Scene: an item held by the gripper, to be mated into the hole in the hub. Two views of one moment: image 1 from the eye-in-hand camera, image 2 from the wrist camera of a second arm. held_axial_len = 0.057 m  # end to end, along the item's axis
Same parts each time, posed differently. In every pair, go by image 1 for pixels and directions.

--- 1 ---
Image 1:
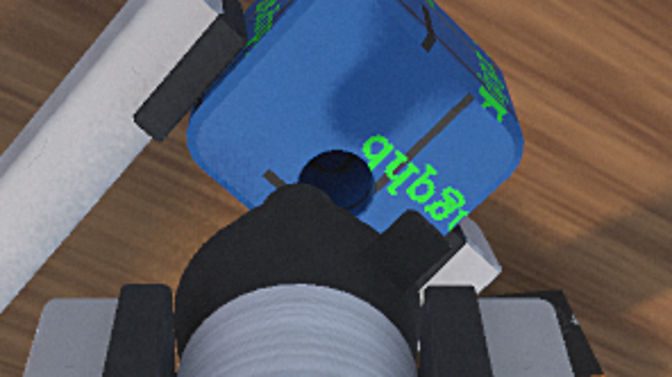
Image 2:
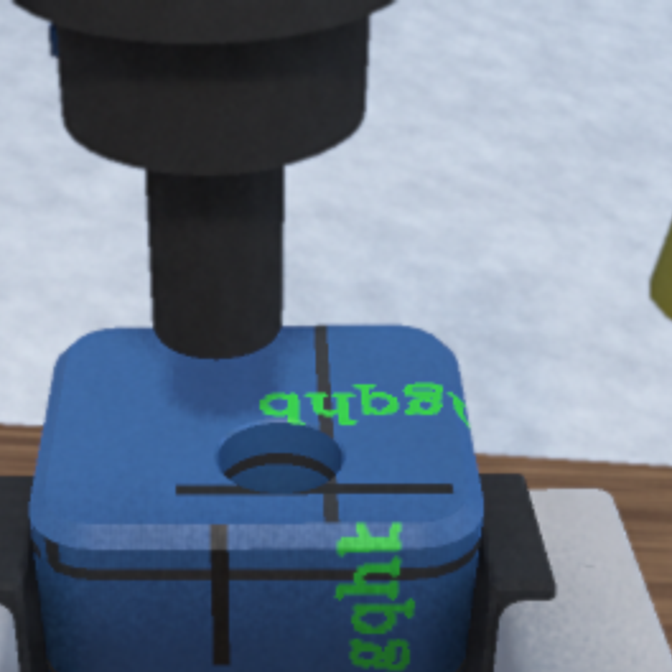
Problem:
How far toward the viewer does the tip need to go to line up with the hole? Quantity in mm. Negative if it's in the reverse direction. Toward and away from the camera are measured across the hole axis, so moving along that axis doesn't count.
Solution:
-2
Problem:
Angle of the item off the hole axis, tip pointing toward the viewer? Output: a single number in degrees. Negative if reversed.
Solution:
0
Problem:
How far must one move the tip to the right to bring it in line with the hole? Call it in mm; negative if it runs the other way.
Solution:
5
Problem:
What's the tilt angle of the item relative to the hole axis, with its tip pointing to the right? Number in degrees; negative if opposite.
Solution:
0
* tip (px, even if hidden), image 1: (297, 218)
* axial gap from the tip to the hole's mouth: 13 mm

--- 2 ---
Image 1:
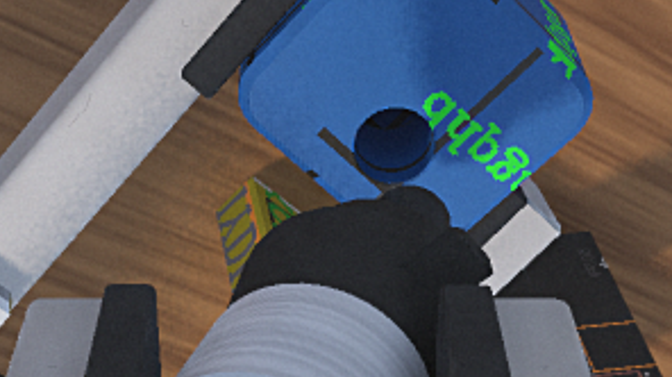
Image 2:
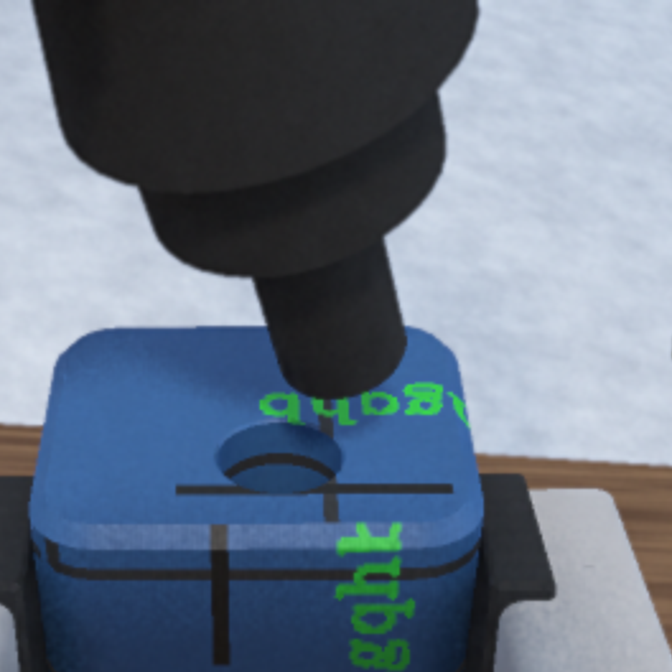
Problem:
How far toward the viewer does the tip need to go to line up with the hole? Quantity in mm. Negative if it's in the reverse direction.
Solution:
5
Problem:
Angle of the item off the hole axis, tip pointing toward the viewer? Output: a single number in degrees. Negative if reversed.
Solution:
-5
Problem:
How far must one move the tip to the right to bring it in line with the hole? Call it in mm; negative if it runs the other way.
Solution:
-1
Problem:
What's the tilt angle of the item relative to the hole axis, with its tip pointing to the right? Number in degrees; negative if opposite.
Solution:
17
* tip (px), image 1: (412, 220)
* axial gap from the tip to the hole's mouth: 10 mm
